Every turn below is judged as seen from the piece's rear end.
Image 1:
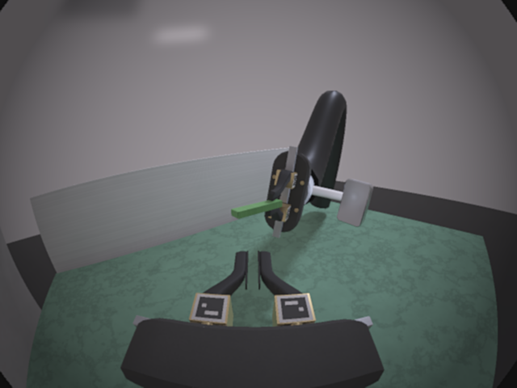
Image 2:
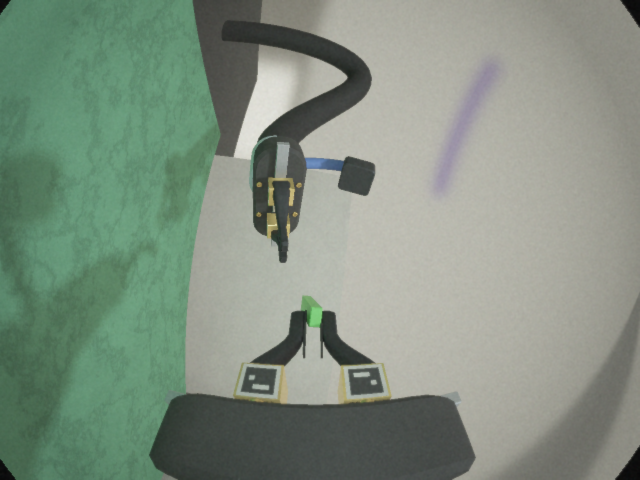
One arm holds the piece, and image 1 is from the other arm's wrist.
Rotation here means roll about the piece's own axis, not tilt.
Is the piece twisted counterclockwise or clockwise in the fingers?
Clockwise
